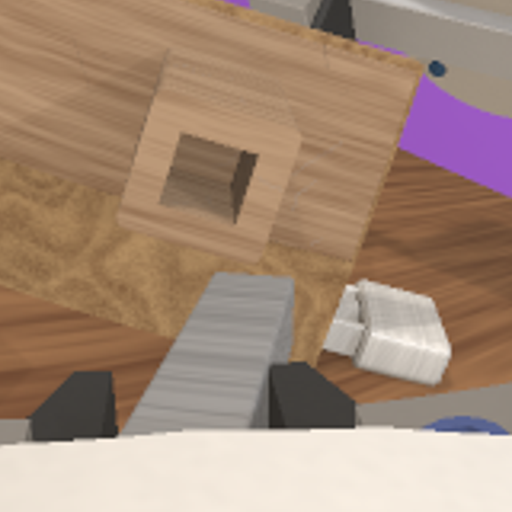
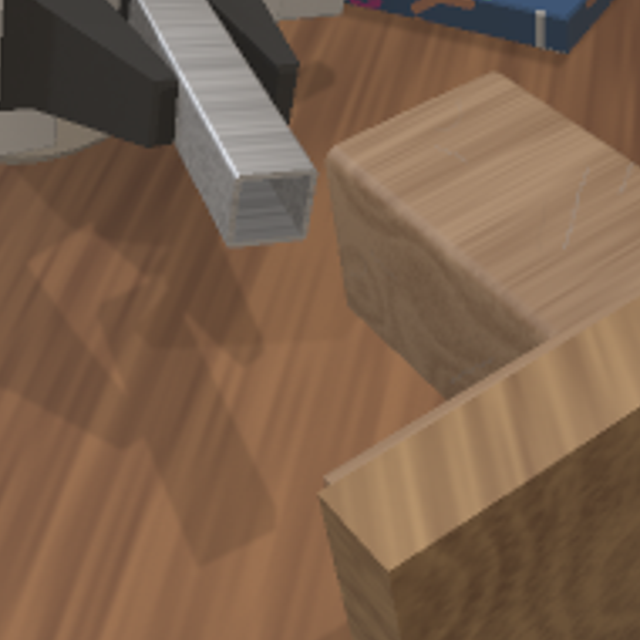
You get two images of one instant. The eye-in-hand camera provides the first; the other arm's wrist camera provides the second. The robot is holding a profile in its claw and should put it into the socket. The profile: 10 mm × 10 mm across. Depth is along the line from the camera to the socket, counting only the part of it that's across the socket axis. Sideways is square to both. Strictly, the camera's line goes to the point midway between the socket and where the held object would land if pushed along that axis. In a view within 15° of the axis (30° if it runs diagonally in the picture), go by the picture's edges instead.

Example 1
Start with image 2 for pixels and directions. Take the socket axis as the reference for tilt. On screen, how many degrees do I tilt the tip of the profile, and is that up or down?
10.5°, up
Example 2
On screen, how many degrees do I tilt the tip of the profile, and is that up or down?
10.5°, up
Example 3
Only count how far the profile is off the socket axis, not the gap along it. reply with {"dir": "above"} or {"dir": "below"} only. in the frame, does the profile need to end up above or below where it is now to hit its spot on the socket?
{"dir": "above"}
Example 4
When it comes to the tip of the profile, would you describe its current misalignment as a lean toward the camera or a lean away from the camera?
Toward
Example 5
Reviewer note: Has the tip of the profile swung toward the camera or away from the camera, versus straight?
The tip has swung 5.5° toward the camera.
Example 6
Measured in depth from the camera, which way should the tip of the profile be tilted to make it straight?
Away from the camera
